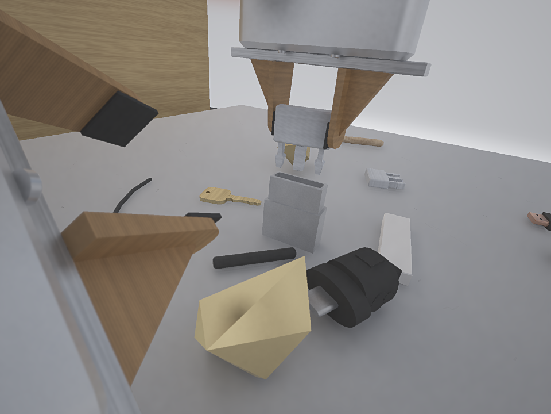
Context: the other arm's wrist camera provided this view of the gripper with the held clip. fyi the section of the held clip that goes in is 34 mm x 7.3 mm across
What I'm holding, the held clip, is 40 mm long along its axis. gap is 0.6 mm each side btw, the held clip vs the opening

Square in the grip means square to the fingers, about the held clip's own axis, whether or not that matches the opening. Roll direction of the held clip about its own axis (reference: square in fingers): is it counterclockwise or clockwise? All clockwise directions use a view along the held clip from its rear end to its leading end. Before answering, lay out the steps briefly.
Across its leading end, its midline runs from [277, 165] to [320, 173]
Square in the fingers, that would run from [280, 163] to [317, 175]
So it's rolled about 20° counterclockwise
Final answer: Counterclockwise

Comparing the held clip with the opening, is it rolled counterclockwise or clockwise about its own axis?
Counterclockwise

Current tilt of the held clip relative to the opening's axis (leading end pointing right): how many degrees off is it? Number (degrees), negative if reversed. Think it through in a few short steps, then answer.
Leading end at [298, 169]
30 mm back along its center line: [304, 125]
If it were straight, that would be at [304, 125]
The difference has a component of 0.2 px right
At about 1.56 px/mm, that's 0.2 / 1.56 = 0.1 mm
Its rear end leans asin(0.1 / 30) = 0° that way
Final answer: 0

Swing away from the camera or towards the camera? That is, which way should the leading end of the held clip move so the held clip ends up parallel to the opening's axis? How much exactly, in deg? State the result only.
1 deg away

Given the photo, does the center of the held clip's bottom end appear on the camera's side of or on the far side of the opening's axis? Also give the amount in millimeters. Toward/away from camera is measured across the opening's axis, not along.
2.2 mm to the far side

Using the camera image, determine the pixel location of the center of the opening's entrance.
[298, 179]

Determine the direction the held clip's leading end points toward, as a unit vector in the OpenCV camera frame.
[-0.09, 0.88, 0.47]

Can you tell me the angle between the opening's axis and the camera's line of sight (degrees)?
67

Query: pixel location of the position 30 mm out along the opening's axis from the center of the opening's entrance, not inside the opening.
[304, 136]

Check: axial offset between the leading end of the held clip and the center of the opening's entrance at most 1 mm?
No

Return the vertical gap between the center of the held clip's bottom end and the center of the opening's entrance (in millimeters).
6.8

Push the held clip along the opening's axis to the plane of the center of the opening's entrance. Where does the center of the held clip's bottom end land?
[297, 178]

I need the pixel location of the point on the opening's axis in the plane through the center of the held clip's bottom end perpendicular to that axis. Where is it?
[299, 170]

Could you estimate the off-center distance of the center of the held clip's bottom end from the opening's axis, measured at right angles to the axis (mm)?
2.5

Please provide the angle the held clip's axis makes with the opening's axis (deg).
1
